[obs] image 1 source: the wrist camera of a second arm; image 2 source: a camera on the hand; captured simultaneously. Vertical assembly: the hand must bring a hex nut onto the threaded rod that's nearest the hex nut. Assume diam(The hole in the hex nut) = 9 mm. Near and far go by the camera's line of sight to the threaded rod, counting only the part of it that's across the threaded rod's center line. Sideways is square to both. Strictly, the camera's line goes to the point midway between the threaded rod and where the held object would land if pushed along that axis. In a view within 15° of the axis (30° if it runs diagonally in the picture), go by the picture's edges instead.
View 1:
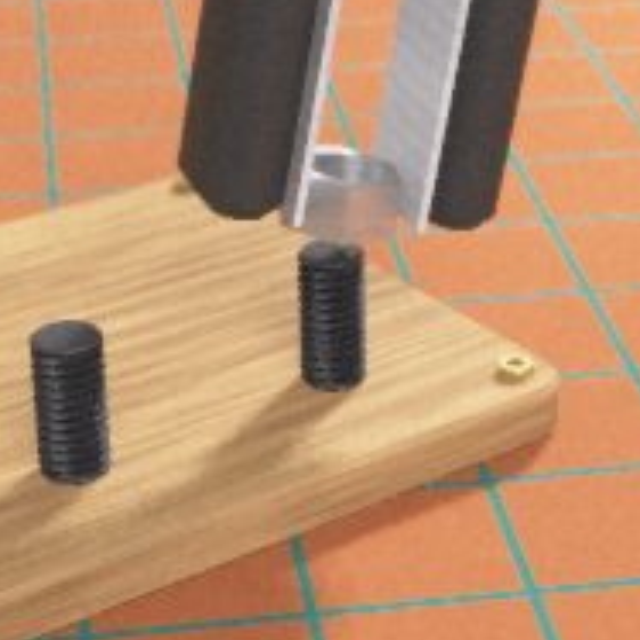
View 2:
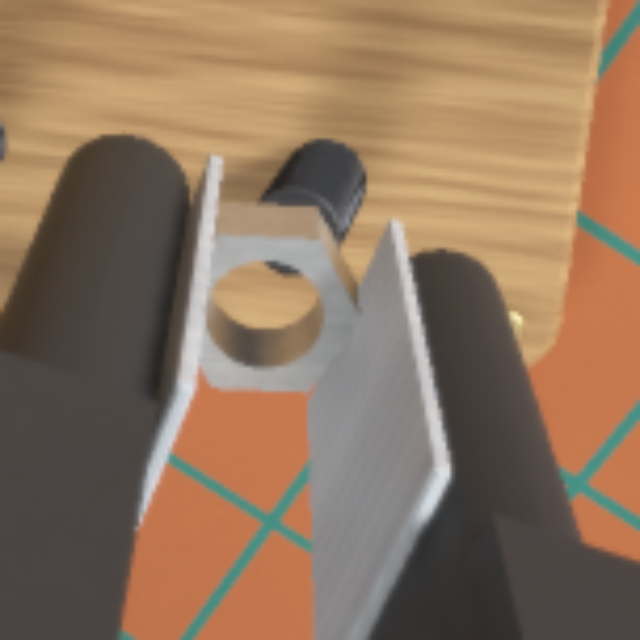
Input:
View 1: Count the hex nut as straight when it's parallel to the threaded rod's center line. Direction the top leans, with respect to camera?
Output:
Away from the camera.
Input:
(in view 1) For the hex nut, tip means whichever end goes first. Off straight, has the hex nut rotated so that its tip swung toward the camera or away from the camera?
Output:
Toward the camera
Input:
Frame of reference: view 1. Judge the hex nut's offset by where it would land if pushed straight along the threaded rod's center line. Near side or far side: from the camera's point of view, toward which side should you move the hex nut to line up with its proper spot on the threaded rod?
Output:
Far side
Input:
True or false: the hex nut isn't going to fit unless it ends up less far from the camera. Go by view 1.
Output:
False
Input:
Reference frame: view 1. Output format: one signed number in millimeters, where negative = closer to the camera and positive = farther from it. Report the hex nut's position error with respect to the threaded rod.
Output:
-2.7
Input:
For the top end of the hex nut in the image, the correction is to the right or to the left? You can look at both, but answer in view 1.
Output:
left
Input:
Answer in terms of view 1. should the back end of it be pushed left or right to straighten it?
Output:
left
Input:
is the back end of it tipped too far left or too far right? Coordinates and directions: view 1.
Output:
right
